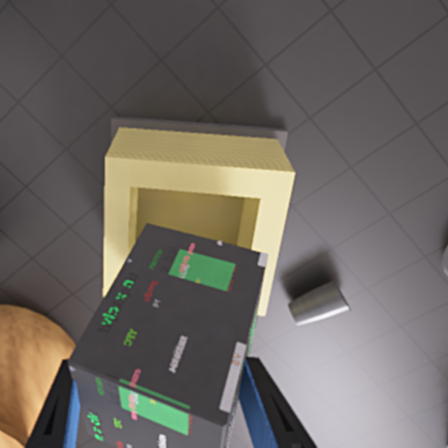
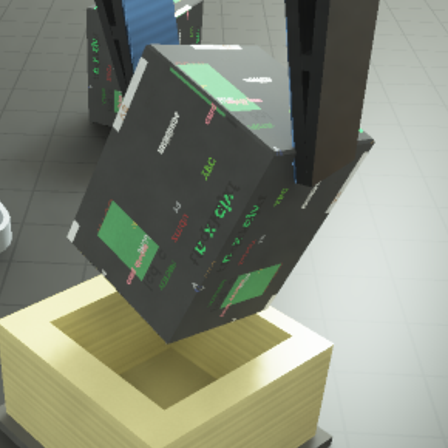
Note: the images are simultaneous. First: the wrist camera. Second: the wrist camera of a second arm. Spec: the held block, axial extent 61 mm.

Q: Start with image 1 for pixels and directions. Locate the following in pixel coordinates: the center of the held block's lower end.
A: (203, 277)

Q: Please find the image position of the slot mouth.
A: (188, 246)

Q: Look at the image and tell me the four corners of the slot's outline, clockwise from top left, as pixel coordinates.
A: (130, 186), (261, 197), (242, 302), (126, 289)

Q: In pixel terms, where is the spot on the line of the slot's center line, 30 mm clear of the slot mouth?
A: (188, 294)

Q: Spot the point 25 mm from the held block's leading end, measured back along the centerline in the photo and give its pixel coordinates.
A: (182, 329)

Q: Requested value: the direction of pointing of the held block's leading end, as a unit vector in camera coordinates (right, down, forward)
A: [0.40, -0.57, 0.72]

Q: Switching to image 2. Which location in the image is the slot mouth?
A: (170, 329)

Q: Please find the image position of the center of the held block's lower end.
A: (168, 276)

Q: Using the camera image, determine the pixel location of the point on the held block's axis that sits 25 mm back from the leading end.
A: (204, 208)

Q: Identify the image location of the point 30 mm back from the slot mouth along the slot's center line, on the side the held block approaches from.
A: (174, 241)

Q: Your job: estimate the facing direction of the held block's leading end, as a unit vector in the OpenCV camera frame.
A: [-0.37, 0.68, 0.63]

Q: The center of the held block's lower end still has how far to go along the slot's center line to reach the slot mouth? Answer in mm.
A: 14 mm

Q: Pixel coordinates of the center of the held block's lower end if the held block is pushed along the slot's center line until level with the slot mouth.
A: (167, 314)

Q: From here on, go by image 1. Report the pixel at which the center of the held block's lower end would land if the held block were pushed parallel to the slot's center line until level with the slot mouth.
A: (202, 256)

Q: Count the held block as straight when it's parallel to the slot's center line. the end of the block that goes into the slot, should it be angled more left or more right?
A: left

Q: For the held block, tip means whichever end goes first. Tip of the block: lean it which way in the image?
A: Left

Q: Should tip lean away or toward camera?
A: away

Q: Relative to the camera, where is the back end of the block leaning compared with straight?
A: Away from the camera

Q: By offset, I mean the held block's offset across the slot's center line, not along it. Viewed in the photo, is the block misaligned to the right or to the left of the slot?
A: Right

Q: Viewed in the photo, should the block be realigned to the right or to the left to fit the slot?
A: Left

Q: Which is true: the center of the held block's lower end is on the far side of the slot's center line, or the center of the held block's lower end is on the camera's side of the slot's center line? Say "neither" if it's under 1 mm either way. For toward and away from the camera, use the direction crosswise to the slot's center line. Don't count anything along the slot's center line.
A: Far side

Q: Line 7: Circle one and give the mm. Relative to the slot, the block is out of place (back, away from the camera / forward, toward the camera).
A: Back, away from the camera, 5 mm
